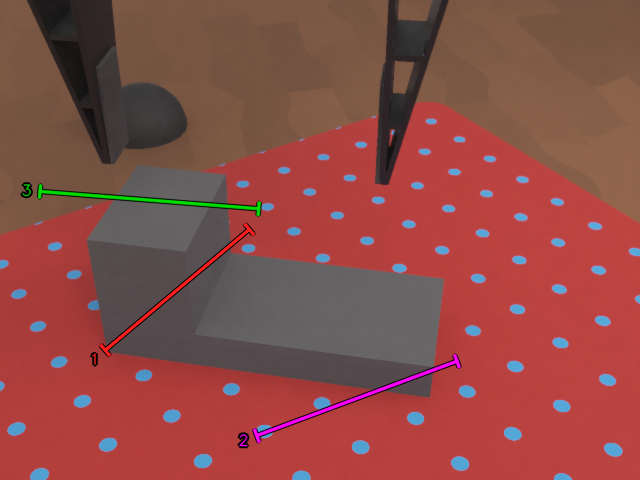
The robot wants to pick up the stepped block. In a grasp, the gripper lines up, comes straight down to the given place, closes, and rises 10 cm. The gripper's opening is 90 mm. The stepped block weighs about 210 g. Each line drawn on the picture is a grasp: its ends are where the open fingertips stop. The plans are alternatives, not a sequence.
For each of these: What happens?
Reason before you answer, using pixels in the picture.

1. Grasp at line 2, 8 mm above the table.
Open fingertips: [256, 435] and [456, 361]
Way in: clear.
The fingers overlap it by 9 mm from their tips.
They meet a corner or a slope.
That's too steep for friction to hold.
Answer: It slips out as the fingers close.

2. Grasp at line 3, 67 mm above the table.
Open fingertips: [40, 191] and [258, 208]
Way in: clear.
Between the pads: nothing. They close 7 mm short of it.
Answer: The fingers miss it, and close on air.
